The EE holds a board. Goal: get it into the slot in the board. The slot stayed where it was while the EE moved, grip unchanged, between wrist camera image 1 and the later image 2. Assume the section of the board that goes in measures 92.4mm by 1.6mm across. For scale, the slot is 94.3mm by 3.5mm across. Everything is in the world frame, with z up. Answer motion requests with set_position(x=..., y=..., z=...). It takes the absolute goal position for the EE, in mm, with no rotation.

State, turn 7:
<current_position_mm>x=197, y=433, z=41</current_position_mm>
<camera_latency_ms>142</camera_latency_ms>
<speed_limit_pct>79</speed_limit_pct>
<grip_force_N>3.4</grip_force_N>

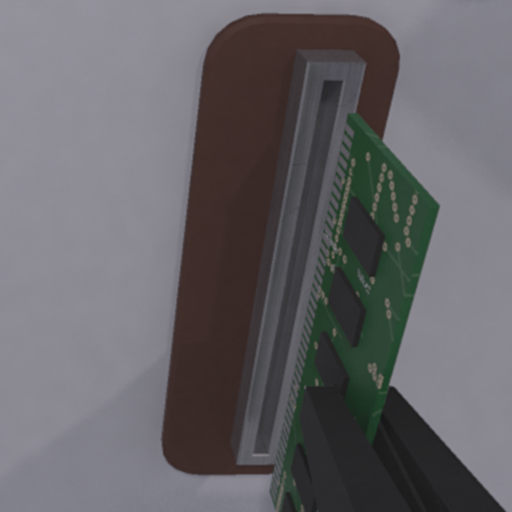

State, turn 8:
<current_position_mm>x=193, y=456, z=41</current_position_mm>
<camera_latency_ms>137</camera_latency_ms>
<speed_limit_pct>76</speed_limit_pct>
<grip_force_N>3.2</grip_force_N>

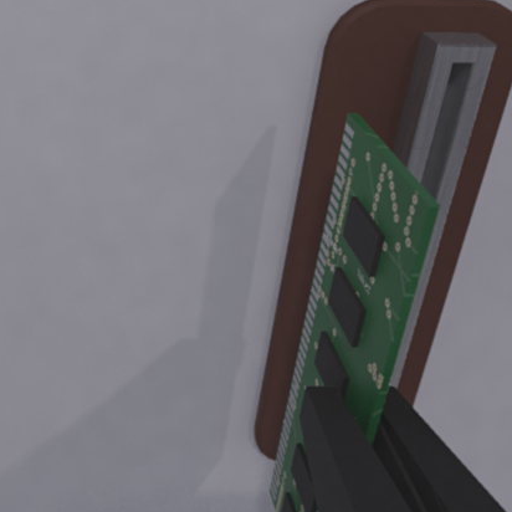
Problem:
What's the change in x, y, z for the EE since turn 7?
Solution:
x=-4, y=23, z=0
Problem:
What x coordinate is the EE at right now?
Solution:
193 mm
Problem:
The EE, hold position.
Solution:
set_position(x=193, y=456, z=41)
